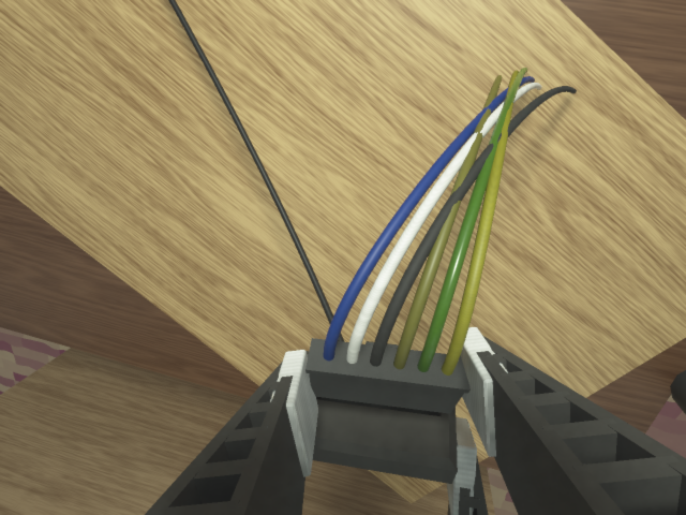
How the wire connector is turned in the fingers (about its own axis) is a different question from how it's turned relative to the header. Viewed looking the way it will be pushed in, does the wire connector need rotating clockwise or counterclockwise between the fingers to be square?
counterclockwise
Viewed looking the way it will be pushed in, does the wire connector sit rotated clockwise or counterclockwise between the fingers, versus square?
clockwise
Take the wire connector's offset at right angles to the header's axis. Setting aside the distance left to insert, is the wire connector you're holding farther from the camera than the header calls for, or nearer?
Nearer
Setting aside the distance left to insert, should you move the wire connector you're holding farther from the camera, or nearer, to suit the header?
Farther
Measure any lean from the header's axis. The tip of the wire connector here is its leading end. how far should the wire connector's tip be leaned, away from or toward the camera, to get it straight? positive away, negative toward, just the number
-2°
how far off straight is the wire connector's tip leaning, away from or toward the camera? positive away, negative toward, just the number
+2°
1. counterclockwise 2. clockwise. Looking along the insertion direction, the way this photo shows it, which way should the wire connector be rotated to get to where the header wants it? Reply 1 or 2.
2
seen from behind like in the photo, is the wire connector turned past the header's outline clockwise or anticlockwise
anticlockwise
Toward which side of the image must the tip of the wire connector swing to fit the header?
Right
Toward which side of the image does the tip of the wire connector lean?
Left
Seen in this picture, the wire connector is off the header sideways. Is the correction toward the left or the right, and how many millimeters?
Toward the left, 1.0 mm
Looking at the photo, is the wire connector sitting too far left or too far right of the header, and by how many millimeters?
Too far right, 1.0 mm
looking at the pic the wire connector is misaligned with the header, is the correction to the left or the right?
to the left
